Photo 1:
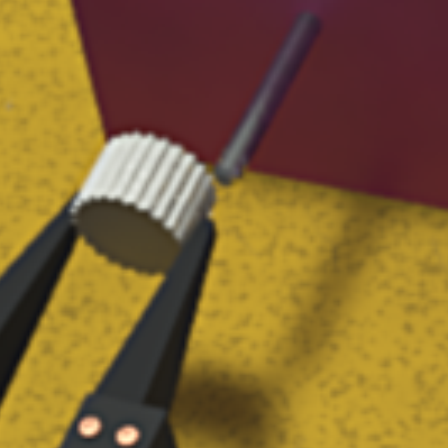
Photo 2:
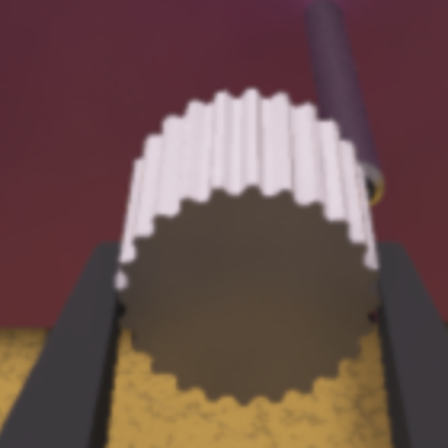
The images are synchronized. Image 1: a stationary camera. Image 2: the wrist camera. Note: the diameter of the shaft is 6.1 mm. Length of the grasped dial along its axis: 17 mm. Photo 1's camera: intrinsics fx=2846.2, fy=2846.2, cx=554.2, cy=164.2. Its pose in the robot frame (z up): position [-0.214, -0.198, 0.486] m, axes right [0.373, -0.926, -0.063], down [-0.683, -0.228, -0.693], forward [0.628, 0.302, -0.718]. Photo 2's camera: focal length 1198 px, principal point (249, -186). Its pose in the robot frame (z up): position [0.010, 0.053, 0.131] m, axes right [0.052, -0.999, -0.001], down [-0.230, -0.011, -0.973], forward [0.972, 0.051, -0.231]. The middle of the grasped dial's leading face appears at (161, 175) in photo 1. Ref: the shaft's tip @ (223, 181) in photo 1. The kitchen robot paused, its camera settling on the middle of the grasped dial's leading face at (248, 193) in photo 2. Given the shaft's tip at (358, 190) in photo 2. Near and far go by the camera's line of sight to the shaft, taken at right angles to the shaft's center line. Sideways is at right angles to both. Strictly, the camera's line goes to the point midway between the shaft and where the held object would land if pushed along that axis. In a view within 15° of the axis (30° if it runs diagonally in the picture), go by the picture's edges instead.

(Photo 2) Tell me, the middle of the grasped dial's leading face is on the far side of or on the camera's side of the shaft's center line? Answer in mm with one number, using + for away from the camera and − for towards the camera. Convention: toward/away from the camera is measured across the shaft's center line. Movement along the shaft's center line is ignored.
-3.3

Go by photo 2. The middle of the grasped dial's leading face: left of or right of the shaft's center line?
left

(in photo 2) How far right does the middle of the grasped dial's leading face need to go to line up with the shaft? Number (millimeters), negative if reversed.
+12.4

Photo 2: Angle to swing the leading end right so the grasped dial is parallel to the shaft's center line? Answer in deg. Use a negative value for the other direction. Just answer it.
-2

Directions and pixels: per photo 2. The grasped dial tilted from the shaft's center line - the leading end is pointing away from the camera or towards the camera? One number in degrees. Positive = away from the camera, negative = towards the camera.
-4

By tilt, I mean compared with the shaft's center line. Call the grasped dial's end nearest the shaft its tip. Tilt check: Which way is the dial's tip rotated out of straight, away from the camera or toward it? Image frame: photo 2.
The tip is rotated 4° toward the camera.
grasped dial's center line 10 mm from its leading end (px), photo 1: (141, 210)
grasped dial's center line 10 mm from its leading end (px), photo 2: (248, 251)
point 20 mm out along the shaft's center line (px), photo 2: (381, 300)
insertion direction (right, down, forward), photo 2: [-0.02, -0.23, 0.97]
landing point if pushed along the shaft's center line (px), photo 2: (247, 177)
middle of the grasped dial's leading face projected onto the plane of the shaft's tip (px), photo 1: (167, 164)
